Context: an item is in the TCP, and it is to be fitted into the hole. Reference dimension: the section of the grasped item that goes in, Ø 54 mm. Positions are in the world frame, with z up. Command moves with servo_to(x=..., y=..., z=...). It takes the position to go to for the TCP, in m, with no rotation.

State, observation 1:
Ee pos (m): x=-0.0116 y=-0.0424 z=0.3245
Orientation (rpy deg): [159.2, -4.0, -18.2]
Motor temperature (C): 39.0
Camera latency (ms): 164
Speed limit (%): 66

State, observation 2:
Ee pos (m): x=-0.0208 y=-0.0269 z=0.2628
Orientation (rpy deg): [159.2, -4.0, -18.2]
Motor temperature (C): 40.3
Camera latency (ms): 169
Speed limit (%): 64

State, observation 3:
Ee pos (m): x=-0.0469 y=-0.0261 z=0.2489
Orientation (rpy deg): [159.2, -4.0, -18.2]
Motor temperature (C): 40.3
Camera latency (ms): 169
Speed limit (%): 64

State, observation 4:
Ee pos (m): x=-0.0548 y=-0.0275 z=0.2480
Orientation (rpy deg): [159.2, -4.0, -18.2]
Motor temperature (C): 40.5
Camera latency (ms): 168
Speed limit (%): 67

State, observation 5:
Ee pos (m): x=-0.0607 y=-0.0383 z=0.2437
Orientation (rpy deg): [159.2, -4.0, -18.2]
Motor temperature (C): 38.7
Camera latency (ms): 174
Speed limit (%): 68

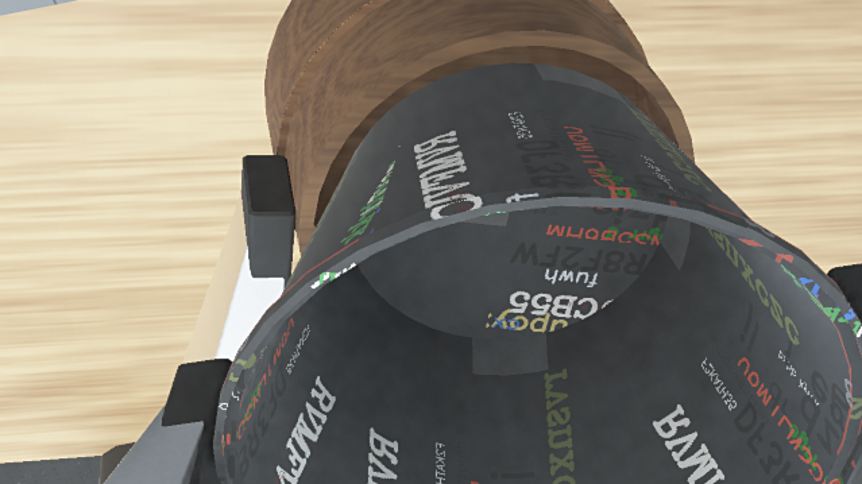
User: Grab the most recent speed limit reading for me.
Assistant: 68%
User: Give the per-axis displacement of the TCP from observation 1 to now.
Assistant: x=-0.0491 y=0.0041 z=-0.0808
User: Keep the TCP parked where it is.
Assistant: servo_to(x=-0.0607, y=-0.0383, z=0.2437)
